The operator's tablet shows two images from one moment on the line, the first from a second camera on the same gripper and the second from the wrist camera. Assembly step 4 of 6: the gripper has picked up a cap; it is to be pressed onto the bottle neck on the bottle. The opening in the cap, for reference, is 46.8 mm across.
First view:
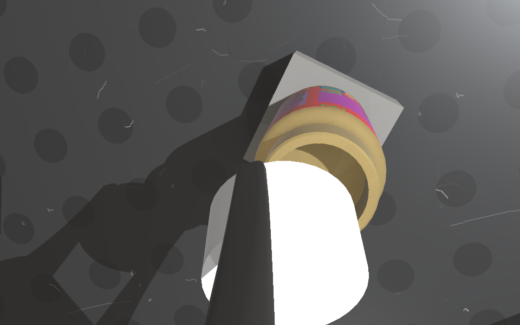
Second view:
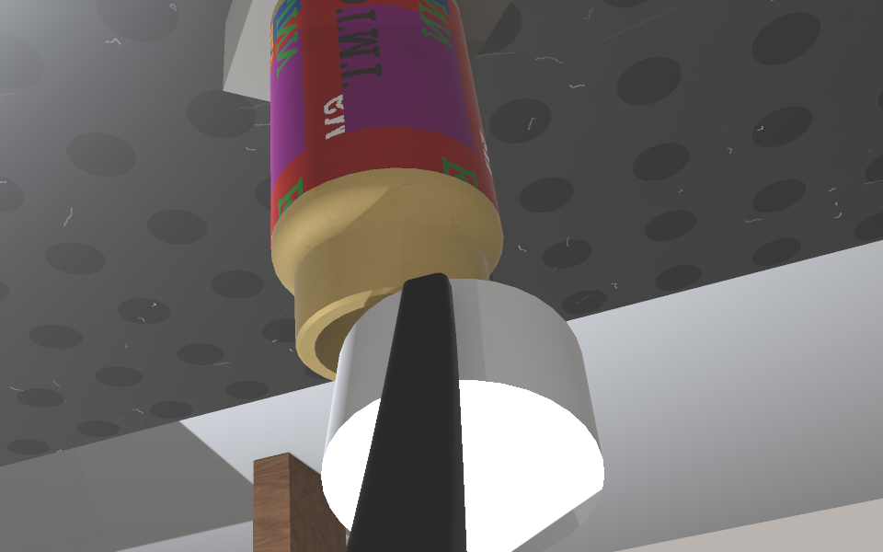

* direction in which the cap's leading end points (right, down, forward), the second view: [0.01, -0.59, 0.81]
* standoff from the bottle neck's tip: 12.5 mm
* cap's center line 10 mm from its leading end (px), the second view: (461, 410)
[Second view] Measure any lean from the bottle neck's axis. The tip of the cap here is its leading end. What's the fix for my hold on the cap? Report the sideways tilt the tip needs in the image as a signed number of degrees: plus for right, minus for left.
-6°
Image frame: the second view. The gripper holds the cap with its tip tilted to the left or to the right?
The tip is tilted to the right.
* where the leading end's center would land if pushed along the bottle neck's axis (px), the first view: (284, 206)
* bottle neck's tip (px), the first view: (317, 191)
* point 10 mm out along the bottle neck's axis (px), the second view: (402, 385)
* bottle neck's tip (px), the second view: (398, 344)
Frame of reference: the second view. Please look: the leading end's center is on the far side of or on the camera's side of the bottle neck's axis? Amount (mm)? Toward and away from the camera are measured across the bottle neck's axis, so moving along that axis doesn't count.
camera's side, 5.9 mm
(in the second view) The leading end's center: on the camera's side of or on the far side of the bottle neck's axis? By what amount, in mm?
camera's side, 5.9 mm
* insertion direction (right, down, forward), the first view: [0.13, -0.27, 0.96]
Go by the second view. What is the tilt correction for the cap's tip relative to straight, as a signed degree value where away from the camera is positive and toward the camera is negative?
-21°
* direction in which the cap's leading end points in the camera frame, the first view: [0.01, -0.59, 0.81]
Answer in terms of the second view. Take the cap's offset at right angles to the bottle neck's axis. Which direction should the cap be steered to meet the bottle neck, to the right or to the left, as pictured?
It should be steered to the left.
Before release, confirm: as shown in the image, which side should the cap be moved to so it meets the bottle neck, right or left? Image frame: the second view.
Left
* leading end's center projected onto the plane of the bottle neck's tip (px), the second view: (453, 324)
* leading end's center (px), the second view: (460, 376)
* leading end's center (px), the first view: (281, 218)
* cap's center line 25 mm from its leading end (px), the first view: (284, 273)
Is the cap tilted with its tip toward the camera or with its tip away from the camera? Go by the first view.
It's tilted 20° with its tip toward the camera.
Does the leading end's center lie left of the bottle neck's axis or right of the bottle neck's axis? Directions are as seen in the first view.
left
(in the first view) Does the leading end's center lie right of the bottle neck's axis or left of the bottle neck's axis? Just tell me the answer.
left
